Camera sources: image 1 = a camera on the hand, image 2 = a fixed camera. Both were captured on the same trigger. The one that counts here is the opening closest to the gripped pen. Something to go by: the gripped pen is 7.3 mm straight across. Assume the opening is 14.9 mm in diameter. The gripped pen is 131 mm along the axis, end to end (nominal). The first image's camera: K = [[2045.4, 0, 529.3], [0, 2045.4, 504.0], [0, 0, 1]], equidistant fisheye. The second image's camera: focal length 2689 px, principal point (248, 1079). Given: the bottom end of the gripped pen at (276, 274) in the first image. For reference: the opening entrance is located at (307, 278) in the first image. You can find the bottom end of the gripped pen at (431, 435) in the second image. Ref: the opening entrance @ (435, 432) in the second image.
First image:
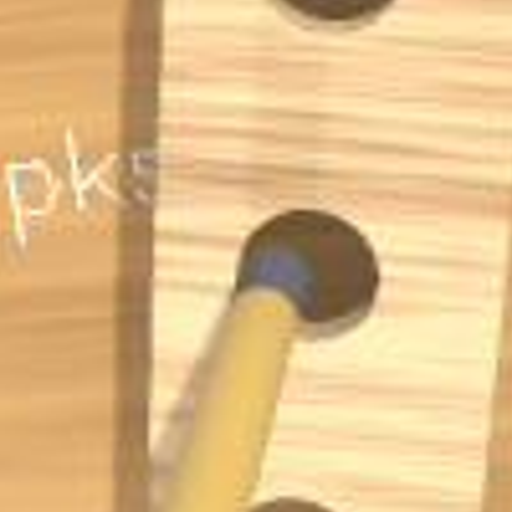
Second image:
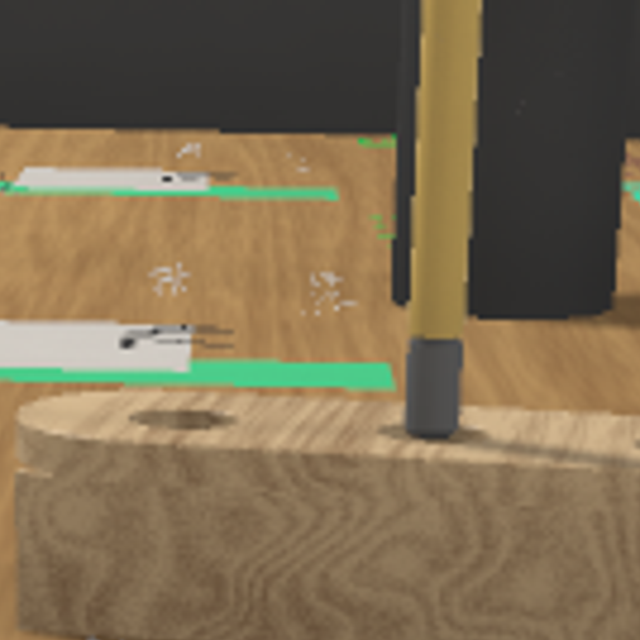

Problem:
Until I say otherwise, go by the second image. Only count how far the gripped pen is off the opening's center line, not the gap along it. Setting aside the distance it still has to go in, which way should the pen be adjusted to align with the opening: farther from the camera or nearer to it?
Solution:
Farther

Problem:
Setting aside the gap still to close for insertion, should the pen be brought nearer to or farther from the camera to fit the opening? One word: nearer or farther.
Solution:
farther

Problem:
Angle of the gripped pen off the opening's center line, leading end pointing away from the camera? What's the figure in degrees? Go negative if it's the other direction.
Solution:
0

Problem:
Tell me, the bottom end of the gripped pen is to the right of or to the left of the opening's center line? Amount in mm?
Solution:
Left, 1 mm
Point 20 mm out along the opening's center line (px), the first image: (287, 355)
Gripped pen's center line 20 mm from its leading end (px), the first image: (252, 351)
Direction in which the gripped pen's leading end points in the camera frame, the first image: [0.00, -0.47, 0.88]
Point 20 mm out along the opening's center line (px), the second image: (442, 276)
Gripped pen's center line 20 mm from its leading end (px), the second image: (438, 278)
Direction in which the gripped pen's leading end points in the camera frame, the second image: [-0.02, 0.91, 0.41]
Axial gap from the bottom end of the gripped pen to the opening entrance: 0 mm
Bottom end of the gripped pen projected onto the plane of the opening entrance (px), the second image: (431, 436)
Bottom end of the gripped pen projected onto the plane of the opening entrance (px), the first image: (276, 273)
